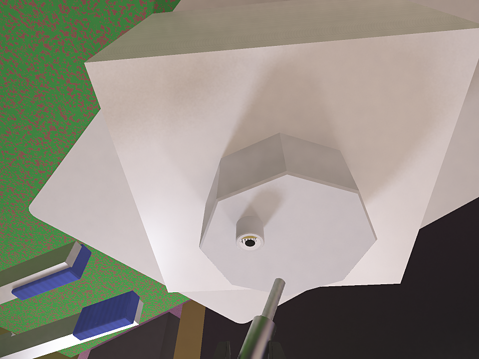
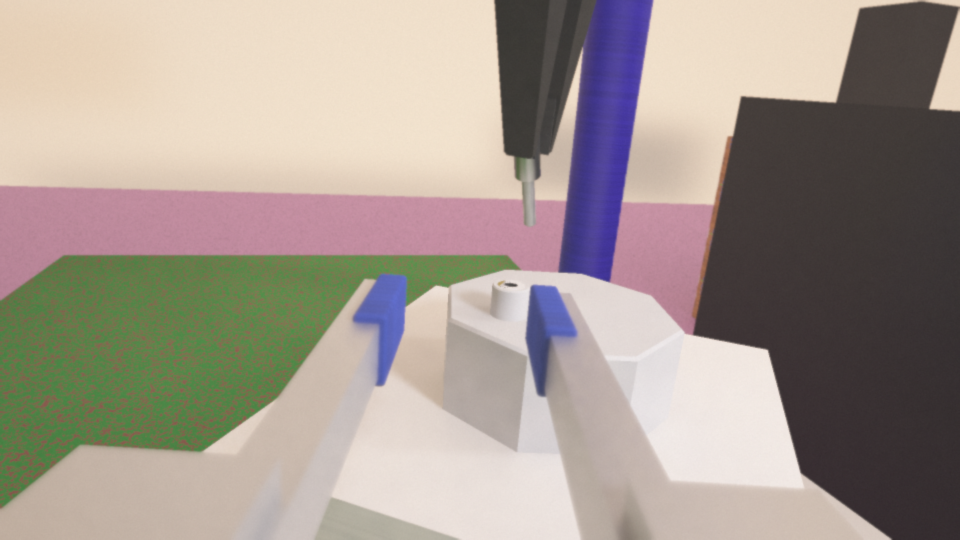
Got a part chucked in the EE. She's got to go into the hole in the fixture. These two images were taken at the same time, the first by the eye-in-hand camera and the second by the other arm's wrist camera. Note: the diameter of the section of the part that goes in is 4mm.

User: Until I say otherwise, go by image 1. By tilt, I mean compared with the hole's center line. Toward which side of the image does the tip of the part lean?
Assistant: Right
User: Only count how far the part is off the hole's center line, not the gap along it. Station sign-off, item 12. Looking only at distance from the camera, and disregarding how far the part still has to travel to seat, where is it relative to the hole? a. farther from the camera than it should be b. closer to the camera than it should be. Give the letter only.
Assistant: a
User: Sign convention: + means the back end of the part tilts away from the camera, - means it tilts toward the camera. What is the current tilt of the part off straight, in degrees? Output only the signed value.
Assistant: -2
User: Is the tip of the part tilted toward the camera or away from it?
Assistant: away
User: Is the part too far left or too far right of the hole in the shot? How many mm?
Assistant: Right, 11 mm
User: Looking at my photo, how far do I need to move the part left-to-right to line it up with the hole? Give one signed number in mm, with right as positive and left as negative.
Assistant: -11 mm
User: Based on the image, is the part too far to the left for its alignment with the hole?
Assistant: No
